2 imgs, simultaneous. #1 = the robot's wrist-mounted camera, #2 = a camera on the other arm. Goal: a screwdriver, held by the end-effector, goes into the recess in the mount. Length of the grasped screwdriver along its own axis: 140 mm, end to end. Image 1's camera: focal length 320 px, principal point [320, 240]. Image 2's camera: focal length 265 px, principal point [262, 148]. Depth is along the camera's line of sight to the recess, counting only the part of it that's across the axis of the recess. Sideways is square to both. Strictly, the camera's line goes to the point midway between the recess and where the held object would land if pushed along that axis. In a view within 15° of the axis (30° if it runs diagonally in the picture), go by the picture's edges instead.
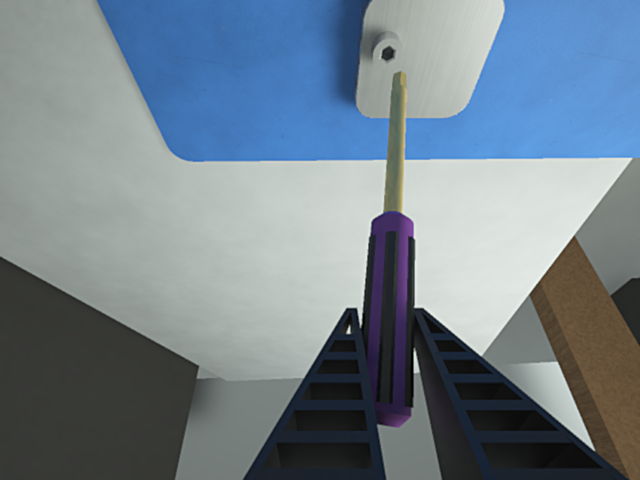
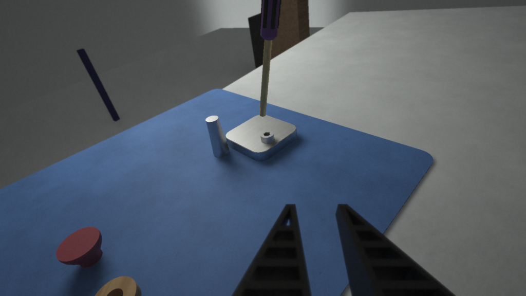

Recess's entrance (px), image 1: [387, 54]
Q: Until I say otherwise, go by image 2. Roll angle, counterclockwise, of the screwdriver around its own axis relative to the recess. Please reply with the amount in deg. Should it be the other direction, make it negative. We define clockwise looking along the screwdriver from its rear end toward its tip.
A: 0
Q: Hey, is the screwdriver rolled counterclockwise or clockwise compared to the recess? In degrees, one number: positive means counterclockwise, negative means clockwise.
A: 0
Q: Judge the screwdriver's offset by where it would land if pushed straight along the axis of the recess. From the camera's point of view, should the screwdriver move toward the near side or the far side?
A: Toward the near side.
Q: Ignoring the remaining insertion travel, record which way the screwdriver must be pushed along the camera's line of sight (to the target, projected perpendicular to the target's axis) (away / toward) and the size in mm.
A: Toward, 2 mm
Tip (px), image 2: [262, 115]
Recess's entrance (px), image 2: [267, 133]
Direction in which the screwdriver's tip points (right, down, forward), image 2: [-0.07, 0.82, 0.57]
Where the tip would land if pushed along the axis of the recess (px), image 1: [392, 54]
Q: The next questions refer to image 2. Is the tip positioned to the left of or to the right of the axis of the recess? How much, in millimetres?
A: 2 mm left
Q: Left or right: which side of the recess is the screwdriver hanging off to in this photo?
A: left
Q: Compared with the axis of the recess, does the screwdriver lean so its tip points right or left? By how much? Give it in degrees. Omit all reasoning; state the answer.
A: 12° left
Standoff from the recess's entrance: 22 mm
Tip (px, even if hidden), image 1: [399, 77]
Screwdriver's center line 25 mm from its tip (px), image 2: [264, 93]
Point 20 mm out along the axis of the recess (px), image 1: [393, 74]
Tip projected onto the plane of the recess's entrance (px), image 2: [265, 133]
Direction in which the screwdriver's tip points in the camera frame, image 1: [0.14, -0.88, 0.45]
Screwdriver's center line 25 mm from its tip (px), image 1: [397, 115]
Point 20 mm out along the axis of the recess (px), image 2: [264, 117]
